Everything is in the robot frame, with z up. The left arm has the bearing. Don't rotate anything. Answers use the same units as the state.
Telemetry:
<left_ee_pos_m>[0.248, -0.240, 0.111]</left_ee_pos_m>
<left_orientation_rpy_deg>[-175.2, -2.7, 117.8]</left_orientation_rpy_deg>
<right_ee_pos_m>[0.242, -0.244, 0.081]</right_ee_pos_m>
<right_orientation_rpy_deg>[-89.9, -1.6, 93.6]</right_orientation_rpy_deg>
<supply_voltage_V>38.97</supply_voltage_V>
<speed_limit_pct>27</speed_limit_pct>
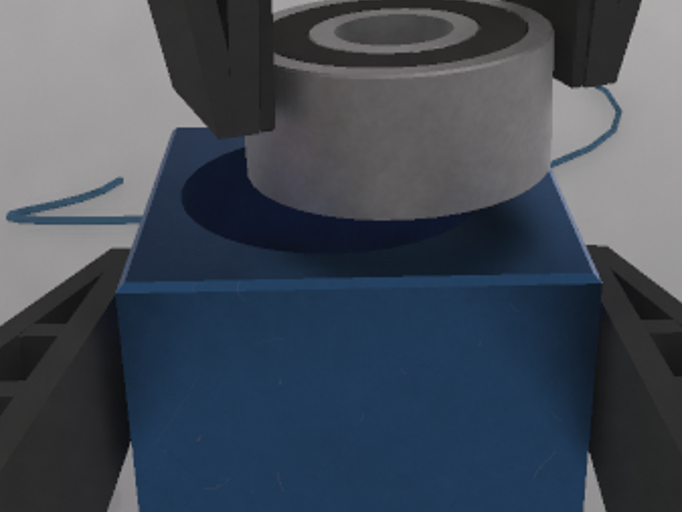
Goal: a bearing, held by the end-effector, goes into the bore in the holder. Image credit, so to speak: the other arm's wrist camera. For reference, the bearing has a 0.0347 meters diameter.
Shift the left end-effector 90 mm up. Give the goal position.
[0.248, -0.240, 0.201]

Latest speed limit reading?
27%
